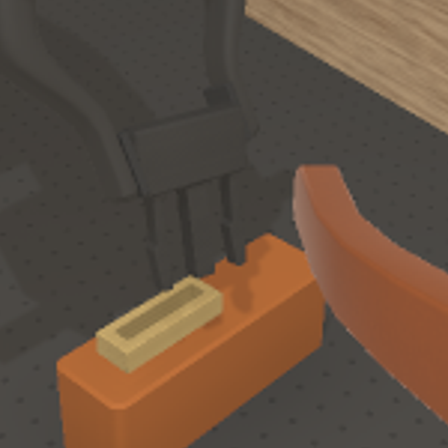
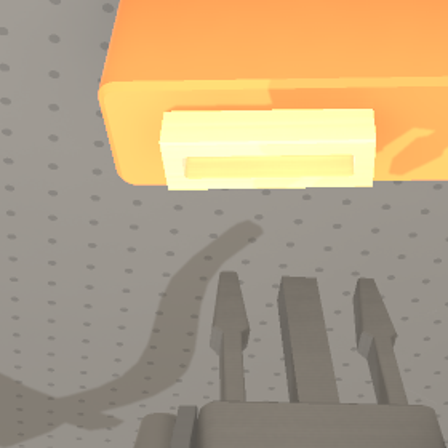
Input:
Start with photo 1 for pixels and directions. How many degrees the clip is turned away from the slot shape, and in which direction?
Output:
11.2° clockwise
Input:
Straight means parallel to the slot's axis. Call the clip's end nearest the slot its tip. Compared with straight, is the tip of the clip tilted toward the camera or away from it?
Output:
The tip is tilted 14.9° toward the camera.
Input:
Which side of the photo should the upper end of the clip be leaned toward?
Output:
The right.
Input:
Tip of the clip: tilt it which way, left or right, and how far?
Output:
5.7° to the left
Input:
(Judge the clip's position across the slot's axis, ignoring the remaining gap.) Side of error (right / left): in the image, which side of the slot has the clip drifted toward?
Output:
Right
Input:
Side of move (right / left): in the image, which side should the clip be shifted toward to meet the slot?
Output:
Left
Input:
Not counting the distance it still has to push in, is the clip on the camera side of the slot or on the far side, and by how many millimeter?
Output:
On the camera side, 5.2 mm.
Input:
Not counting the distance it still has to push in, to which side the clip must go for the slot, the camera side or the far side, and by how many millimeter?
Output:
To the far side, 5.2 mm.
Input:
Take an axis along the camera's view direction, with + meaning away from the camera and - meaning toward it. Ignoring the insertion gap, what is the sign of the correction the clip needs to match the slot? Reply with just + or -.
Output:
+
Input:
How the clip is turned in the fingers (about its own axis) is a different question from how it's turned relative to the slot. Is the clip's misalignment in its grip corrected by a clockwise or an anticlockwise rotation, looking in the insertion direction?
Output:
Anticlockwise
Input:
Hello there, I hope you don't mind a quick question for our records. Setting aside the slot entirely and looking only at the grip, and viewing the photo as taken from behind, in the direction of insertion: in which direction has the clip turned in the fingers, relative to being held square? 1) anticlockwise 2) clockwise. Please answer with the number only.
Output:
2
